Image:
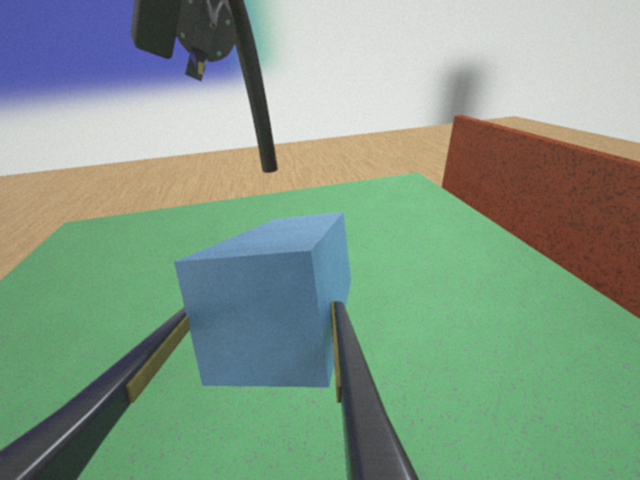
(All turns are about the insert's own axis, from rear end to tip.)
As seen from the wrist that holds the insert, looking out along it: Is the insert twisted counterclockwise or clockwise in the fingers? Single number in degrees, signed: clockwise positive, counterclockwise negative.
-7
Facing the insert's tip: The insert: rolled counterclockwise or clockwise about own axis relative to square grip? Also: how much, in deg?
7° clockwise
